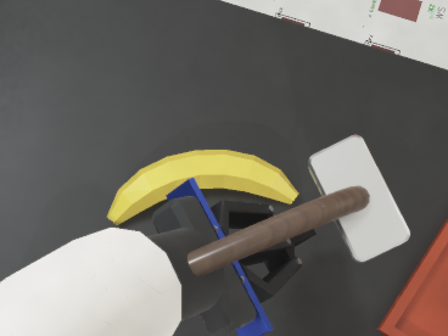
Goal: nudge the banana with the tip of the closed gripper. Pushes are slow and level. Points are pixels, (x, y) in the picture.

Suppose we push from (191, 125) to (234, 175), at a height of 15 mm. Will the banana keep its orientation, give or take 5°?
No.
